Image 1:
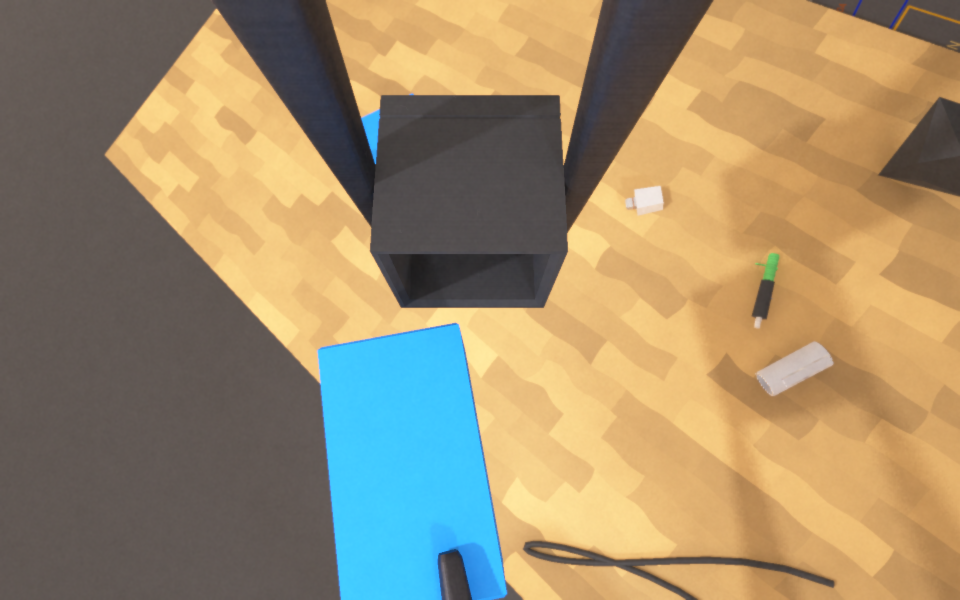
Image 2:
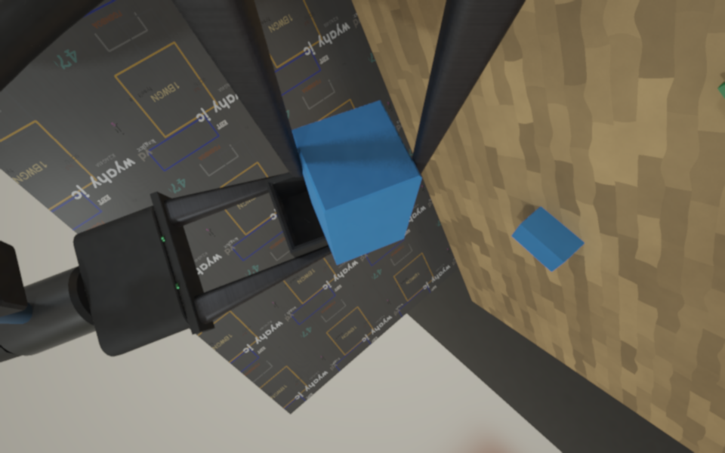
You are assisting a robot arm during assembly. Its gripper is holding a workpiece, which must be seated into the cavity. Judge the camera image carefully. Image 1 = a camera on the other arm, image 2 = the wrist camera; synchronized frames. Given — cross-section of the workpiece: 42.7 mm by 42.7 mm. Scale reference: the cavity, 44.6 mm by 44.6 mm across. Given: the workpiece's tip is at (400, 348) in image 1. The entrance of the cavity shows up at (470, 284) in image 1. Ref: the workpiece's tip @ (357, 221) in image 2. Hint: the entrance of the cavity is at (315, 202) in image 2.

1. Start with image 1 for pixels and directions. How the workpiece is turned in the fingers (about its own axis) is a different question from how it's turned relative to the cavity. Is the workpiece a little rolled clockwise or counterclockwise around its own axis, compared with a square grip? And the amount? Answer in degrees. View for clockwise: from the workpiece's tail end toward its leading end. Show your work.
Across its leading end, its midline runs from (341, 359) to (459, 337)
Square in the fingers, that would run from (338, 354) to (456, 342)
So it's rolled about 22° counterclockwise
=> 22° counterclockwise
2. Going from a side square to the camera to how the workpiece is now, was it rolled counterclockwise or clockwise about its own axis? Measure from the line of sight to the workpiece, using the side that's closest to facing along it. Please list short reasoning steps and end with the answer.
Across its leading end, its midline runs from (341, 359) to (459, 337)
Square to the camera, that would run from (339, 357) to (459, 339)
So it's rolled about 8° counterclockwise
=> Counterclockwise
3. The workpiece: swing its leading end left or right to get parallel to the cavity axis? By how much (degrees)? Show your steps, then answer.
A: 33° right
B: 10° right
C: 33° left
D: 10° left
Leading end at (400, 348)
50 mm back along its center line: (422, 502)
If it were straight, that would be at (393, 505)
The difference has a component of 29.4 px right
At about 3.23 px/mm, that's 29.4 / 3.23 = 9.1 mm
Its tail end leans asin(9.1 / 50) = 10° that way, so its leading end points left
=> B
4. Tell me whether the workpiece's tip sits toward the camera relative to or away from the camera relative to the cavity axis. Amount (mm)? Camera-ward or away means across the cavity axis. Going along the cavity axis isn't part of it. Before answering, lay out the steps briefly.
Image 1: leading end at (400, 348), cavity at (470, 284)
Image 2: leading end at (357, 221), cavity at (315, 202)
Let g be the gap along the axis, d the offset away from image 1's camera, and s the offset to the right in image 1
s ≈ -22.3 mm
In image 1 it looks 22.0 mm out along the axis: 0.94 g + 0.33 d + 0.03 s = 22.0
In image 2 it looks 21.7 mm across the axis (right is positive): 1.0 d = 21.7
Solving: g = 16.5 mm, d = 21.7 mm
=> 21.7 mm away
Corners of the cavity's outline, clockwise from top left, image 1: (386, 256), (552, 256), (534, 305), (409, 305)
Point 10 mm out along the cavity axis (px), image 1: (470, 315)
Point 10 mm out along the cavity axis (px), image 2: (314, 198)
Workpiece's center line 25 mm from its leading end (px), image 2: (356, 203)
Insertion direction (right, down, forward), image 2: [-0.06, 0.19, 0.98]
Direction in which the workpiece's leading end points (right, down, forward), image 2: [0.00, 0.35, 0.94]
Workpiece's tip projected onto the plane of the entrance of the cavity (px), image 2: (356, 226)
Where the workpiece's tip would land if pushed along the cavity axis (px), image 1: (402, 302)
